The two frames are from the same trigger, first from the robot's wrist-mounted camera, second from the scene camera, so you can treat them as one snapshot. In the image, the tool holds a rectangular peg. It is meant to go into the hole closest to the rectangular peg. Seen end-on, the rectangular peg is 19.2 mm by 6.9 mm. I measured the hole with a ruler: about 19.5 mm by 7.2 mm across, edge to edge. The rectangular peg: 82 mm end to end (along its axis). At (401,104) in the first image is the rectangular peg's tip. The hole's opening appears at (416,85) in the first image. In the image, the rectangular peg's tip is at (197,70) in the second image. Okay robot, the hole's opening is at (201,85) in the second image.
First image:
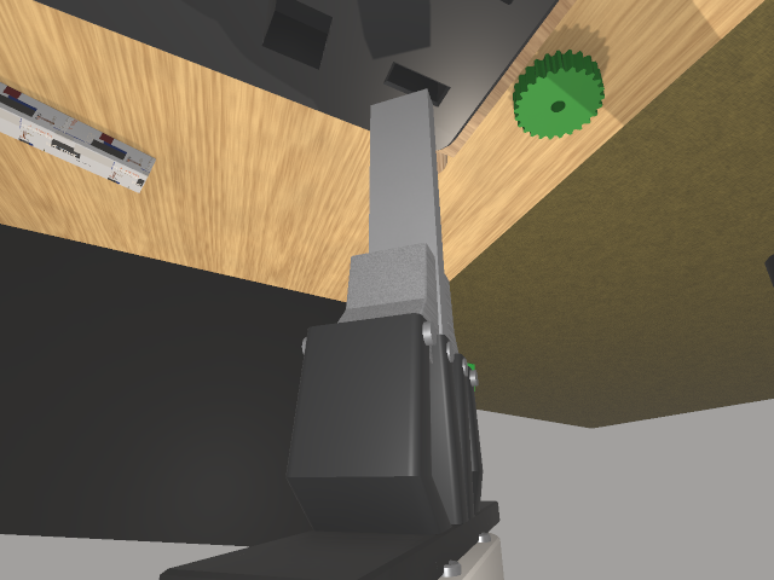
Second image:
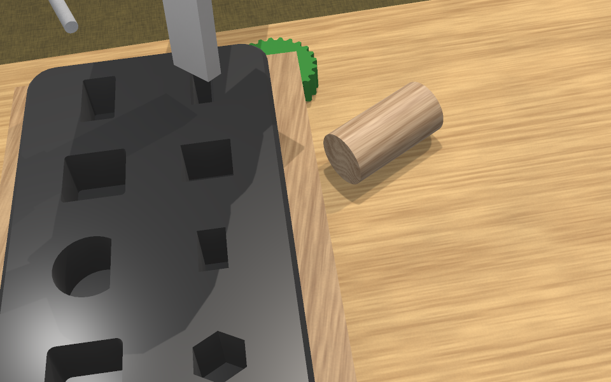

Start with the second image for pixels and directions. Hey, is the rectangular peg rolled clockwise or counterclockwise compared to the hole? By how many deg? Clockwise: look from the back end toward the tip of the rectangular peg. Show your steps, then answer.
Across its tip, its midline runs from (192,73) to (202,66)
Matched to the hole, that would run from (189,71) to (204,69)
So it's rolled about 43° counterclockwise
So: 43° counterclockwise
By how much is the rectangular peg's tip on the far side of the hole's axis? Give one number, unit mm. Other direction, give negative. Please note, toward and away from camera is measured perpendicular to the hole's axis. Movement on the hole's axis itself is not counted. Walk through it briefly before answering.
The second image: tip at (197,70), hole at (201,85)
The first image: tip at (401,104), hole at (416,85)
Let g be the gap along the axis, d the offset away from the second image's camera, and s the offset to the right in the second image
s ≈ -0.4 mm
In the second image it looks 5.9 mm out along the axis: 0.75 g + 0.66 d = 5.9
In the first image it looks -4.5 mm across the axis (right is positive): 0.96 d - 0.28 s = -4.5
Solving: g = 12.1 mm, d = -4.8 mm
So: -4.8
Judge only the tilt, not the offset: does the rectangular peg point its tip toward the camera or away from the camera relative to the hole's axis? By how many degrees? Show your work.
Tip at (197,70)
20 mm back along its center line: (190,25)
If it were straight, that would be at (188,29)
The difference has a component of 3.6 px away from the camera
At about 1.67 px/mm, that's 3.6 / 1.67 = 2.2 mm
Its back end leans asin(2.2 / 20) = 6° that way, so its tip points toward the camera
So: 6° toward
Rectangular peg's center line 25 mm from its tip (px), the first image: (403,165)
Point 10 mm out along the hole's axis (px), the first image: (415,105)
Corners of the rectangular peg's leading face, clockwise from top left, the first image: (372,105), (425,89), (430,102), (379,117)
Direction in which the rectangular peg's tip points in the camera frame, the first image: [-0.02, -0.92, 0.40]
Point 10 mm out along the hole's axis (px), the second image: (197,66)
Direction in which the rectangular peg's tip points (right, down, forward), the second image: [0.04, 0.73, 0.68]
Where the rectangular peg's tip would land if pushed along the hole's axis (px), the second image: (202,93)
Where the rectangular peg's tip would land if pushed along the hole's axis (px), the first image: (404,79)
